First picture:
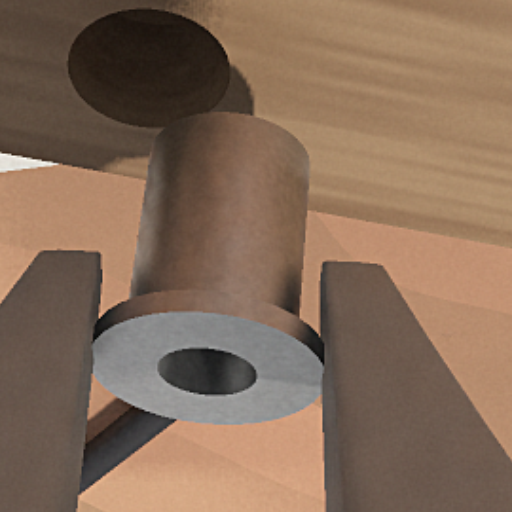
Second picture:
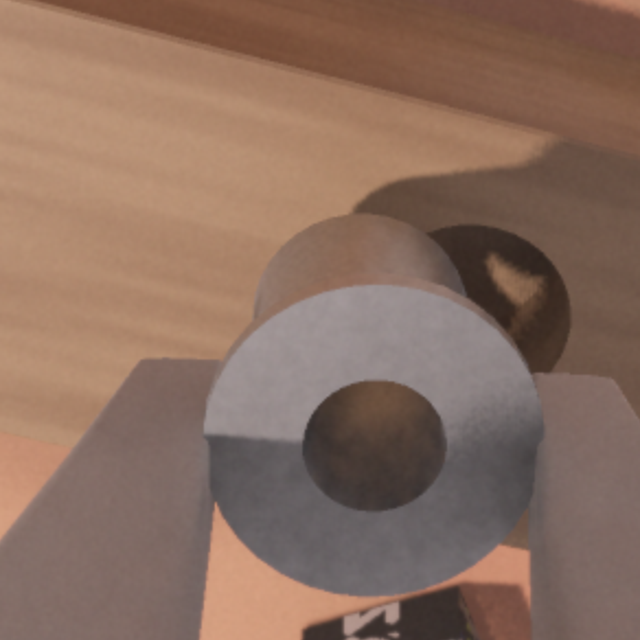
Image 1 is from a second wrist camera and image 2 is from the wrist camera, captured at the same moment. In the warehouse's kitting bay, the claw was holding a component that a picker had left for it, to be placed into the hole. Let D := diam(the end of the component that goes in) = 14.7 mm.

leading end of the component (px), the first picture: (230, 162)
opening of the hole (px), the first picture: (149, 71)
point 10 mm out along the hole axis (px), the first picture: (142, 151)
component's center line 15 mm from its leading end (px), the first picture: (214, 303)
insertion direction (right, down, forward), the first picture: [0.02, -0.81, 0.59]
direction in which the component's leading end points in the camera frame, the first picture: [0.08, -0.86, 0.51]
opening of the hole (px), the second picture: (468, 319)
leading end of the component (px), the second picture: (360, 316)
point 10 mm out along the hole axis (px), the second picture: (471, 384)
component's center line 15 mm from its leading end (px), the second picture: (369, 402)
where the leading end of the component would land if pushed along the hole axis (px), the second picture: (363, 270)
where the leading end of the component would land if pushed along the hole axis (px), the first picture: (232, 102)
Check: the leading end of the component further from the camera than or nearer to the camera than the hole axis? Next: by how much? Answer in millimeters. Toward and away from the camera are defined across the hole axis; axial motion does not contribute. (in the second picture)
4.0 mm nearer
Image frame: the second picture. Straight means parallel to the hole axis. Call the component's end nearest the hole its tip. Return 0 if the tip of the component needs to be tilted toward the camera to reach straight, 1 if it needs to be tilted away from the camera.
0
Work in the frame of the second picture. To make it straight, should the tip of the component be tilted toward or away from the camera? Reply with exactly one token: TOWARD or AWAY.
TOWARD
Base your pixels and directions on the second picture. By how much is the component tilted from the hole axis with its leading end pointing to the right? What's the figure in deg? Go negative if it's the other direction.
-4
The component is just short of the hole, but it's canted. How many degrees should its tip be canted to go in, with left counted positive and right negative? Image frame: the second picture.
-4°
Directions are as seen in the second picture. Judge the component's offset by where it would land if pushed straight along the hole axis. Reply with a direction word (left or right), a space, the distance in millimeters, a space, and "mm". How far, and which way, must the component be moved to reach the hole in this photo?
right 7.6 mm
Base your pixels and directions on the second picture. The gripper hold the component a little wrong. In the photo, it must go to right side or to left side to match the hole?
Right side
